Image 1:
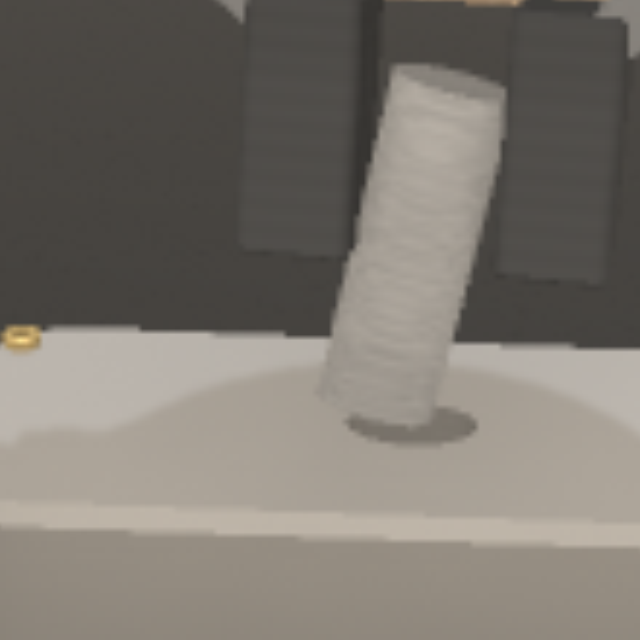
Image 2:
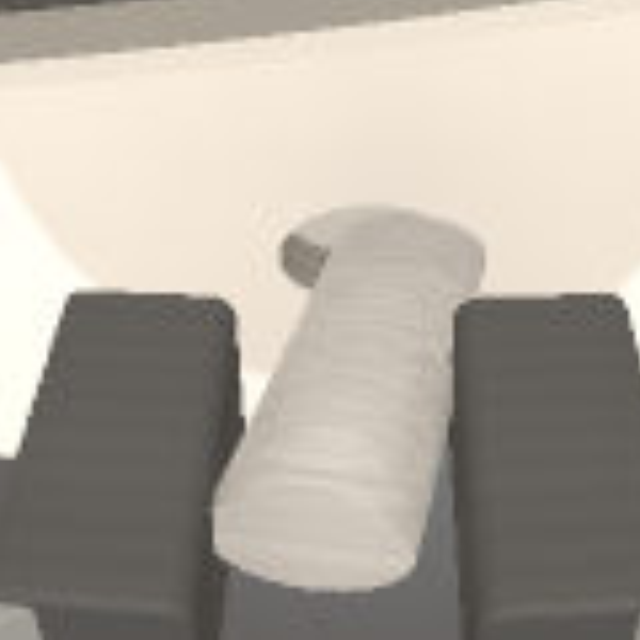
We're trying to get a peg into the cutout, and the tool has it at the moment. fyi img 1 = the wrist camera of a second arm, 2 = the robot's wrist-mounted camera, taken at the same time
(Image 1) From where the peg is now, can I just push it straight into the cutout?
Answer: No. Swing the peg's back end 11° to the left, pivoting on its tip. Turn it 8° anticlockwise, as seen from its back end. Shift the peg 0.0039 m to the right. Then slide it straight in.
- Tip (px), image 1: (374, 404)
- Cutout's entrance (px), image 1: (412, 423)
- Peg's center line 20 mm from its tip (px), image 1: (418, 227)
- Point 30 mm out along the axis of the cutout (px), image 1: (423, 152)
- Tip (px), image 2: (410, 252)
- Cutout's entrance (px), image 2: (362, 251)
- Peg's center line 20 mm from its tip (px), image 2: (361, 394)
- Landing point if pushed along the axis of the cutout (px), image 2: (409, 239)
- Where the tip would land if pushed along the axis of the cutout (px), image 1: (374, 425)
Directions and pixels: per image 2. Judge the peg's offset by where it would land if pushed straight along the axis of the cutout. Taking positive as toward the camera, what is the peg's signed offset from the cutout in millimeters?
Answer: +1.0 mm
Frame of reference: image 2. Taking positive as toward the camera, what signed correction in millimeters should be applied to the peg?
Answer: -1.0 mm
